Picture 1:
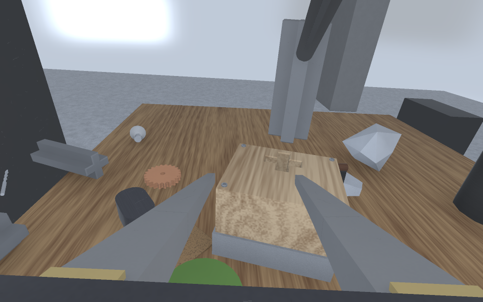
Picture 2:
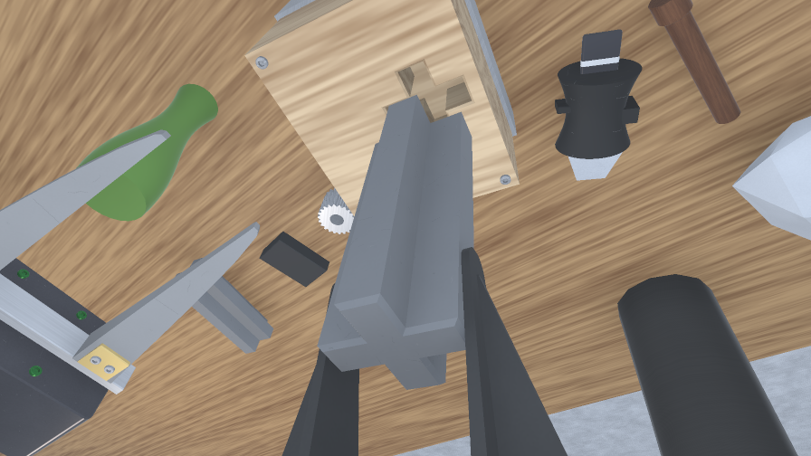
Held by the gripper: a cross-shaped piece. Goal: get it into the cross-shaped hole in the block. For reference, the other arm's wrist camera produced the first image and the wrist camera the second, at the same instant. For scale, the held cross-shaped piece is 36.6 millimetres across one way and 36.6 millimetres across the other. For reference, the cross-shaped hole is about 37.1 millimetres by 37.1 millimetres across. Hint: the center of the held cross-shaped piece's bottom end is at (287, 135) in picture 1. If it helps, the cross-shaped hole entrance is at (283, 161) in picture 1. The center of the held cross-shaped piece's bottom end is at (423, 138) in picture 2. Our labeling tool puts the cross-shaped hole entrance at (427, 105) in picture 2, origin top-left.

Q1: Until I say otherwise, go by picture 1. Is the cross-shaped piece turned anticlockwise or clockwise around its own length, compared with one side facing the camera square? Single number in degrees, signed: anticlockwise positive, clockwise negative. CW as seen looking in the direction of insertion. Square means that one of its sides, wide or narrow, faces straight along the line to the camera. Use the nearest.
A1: +1
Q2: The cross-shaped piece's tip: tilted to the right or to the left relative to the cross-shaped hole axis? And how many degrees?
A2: 0°
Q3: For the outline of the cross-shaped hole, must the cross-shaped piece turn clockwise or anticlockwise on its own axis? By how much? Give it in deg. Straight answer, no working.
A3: 0°
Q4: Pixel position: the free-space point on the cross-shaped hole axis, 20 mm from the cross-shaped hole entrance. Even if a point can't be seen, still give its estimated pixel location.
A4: (286, 143)
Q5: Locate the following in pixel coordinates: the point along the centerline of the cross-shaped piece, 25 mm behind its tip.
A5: (291, 110)
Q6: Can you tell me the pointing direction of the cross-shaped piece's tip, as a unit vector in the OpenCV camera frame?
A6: [-0.06, 0.88, 0.47]
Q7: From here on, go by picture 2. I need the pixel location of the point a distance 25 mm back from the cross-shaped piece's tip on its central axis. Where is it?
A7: (417, 175)
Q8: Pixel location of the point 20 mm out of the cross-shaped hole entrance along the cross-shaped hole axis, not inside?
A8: (424, 127)
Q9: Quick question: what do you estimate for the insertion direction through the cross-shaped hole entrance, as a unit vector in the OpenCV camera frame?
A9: [0.10, -0.66, 0.74]
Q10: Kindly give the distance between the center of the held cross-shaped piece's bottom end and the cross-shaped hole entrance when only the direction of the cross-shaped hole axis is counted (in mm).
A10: 29.0
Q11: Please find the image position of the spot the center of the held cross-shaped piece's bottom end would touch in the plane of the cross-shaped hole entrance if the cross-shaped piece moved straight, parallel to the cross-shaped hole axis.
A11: (427, 105)
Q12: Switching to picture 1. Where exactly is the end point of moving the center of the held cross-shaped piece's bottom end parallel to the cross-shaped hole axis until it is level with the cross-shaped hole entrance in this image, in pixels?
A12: (283, 161)
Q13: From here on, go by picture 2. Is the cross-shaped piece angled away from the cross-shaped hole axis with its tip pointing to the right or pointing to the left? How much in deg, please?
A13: 0°
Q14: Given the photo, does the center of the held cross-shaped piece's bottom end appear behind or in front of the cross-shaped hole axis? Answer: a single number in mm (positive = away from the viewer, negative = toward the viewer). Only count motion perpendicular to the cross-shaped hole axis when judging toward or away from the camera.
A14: 0.0
